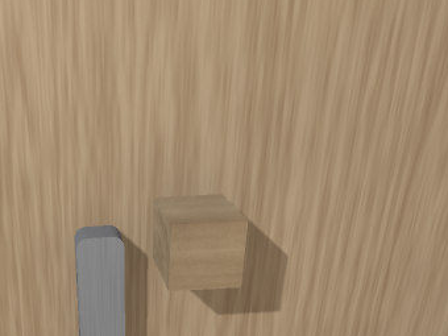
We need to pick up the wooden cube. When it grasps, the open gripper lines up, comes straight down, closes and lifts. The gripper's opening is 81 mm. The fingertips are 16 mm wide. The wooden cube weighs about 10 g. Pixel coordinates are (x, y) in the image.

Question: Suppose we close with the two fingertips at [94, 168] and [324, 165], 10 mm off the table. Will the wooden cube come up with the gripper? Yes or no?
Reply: No
